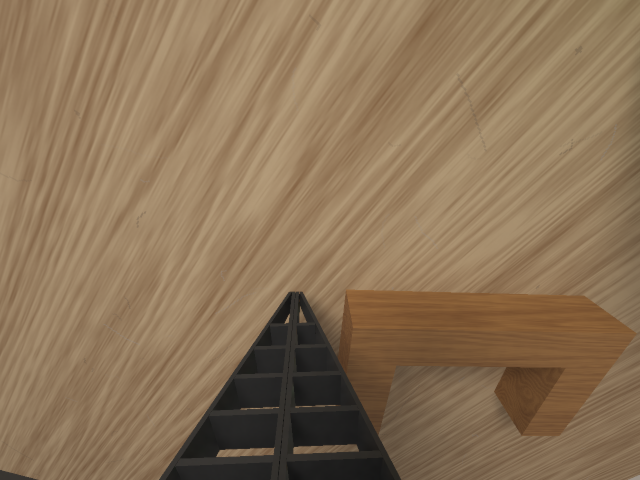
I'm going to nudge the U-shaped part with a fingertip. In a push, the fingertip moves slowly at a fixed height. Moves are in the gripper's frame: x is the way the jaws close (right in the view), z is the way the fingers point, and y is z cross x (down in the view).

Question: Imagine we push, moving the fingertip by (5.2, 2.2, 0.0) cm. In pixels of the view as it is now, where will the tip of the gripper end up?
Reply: (395, 329)

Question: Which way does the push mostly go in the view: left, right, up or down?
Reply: right

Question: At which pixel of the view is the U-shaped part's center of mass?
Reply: (464, 354)

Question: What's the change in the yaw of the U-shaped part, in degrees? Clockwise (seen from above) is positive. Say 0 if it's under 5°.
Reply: 0
